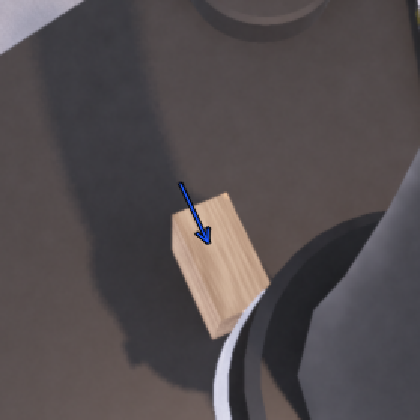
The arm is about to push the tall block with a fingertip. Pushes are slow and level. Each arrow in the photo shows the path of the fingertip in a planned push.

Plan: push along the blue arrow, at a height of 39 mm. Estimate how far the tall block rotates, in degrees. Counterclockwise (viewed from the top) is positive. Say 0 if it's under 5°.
0
